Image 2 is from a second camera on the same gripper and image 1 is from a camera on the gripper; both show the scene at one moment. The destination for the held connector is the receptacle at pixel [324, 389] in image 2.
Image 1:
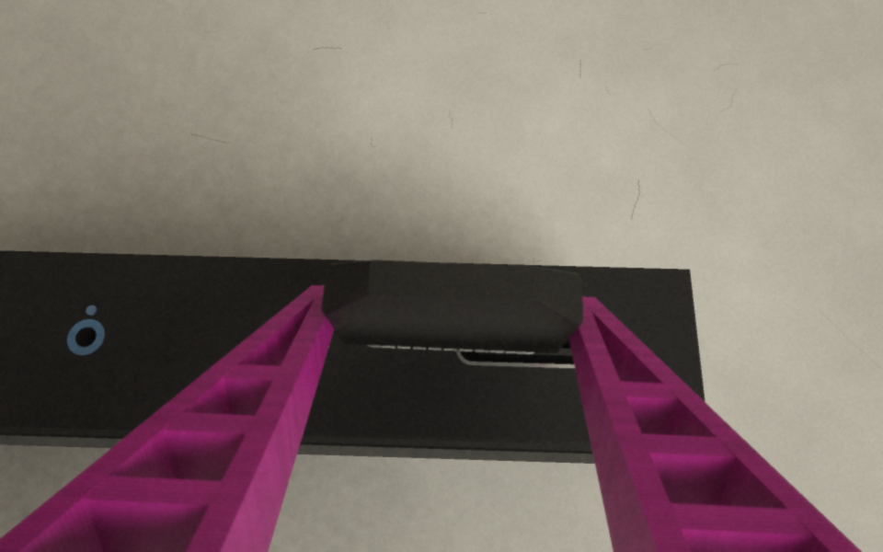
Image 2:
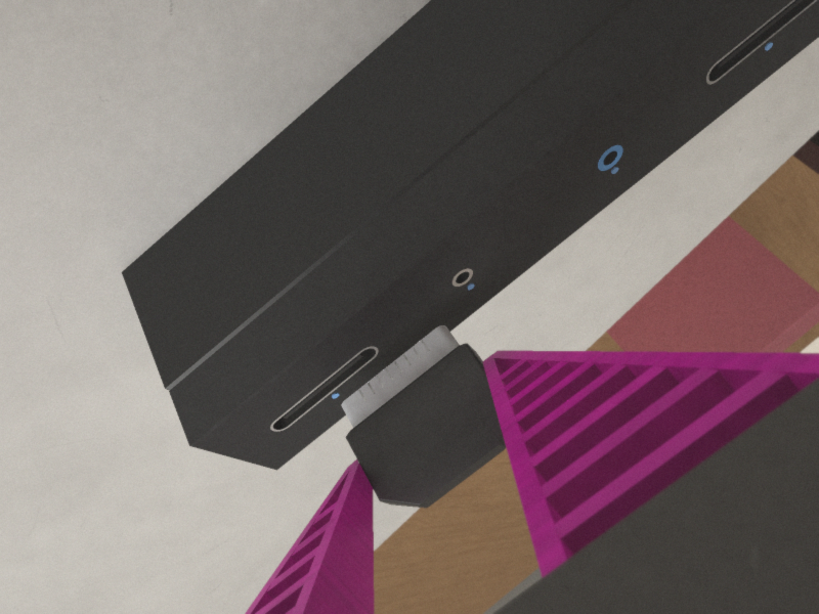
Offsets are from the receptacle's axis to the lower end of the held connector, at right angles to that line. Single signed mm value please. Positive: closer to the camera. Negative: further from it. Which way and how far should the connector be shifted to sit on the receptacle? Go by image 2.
-5.3
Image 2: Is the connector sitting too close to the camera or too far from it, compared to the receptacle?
Too close
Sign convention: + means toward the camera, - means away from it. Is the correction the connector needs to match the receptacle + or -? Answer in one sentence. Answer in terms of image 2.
The correction is -.
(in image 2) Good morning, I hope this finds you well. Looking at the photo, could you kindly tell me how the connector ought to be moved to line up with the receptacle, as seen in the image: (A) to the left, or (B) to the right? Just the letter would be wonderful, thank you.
A
